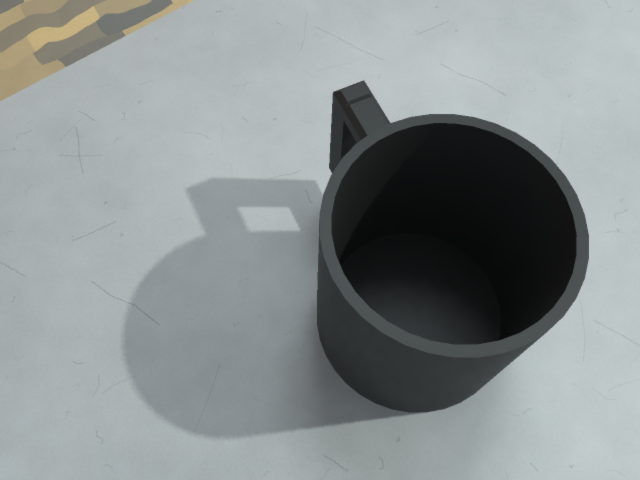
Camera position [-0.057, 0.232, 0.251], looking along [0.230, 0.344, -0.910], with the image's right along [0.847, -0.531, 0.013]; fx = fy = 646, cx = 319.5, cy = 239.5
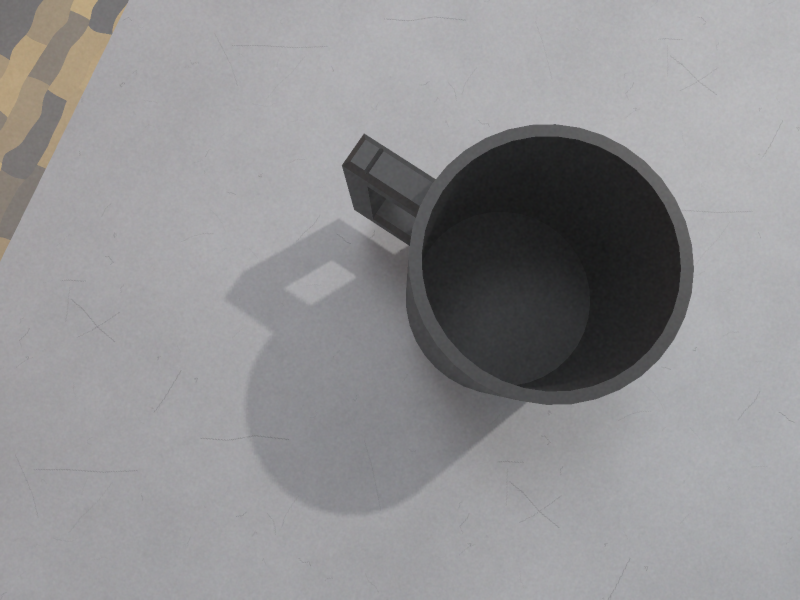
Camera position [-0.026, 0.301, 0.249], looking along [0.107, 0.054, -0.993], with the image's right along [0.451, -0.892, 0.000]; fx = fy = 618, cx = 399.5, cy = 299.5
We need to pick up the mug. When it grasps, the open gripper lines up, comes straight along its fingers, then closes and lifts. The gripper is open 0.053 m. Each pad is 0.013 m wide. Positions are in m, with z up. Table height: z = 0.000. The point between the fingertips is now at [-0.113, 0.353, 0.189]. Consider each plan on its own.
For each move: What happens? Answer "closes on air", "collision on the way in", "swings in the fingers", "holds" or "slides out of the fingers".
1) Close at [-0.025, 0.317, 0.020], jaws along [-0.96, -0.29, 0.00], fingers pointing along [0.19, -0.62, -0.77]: closes on air
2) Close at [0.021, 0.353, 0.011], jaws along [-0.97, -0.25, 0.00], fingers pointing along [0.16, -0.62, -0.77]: closes on air
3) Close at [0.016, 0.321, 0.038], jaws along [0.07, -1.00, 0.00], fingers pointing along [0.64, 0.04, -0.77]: collision on the way in
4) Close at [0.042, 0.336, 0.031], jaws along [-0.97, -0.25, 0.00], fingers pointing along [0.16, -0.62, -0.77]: holds
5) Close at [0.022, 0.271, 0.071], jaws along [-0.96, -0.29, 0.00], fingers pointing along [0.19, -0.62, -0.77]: collision on the way in
